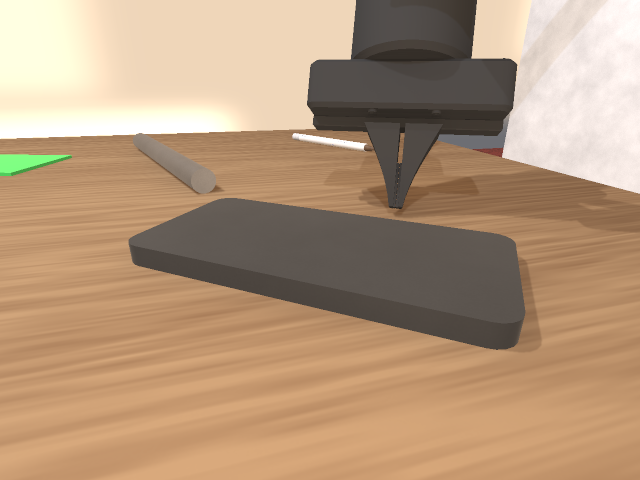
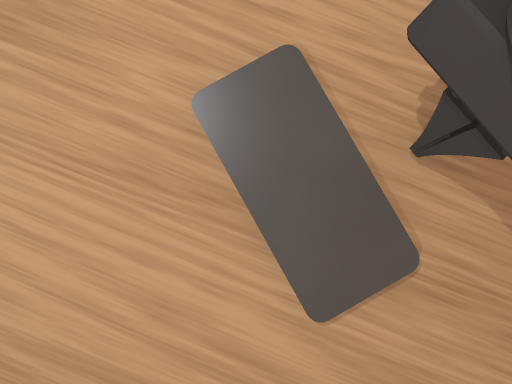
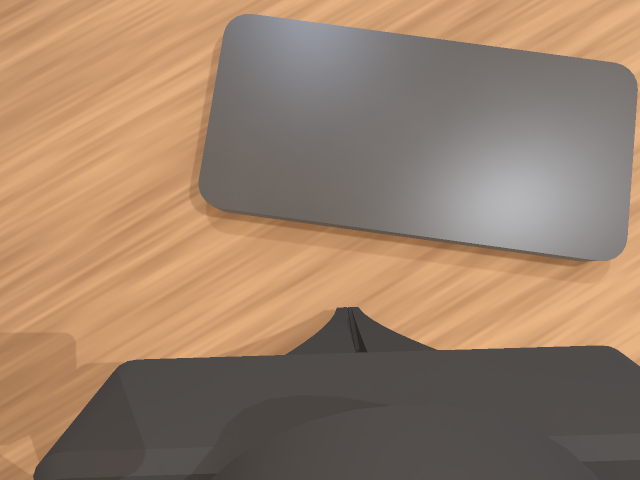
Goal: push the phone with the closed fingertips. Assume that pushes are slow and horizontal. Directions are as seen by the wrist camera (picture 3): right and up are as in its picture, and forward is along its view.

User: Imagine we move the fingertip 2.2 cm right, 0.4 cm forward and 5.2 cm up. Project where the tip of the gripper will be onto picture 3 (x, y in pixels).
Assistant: (403, 176)

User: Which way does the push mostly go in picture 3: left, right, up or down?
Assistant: up

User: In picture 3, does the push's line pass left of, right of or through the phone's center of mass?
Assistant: Through it

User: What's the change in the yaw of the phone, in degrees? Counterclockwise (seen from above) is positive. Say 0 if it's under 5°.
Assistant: 0
